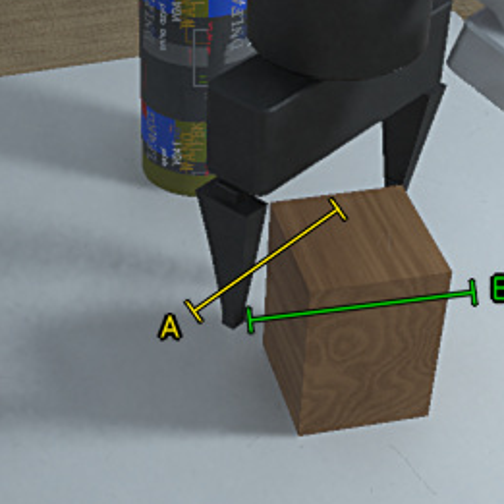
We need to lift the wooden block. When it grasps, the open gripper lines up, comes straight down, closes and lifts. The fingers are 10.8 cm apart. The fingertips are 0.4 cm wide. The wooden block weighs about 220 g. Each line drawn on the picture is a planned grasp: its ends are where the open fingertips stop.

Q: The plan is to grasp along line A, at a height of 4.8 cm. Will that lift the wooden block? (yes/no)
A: no
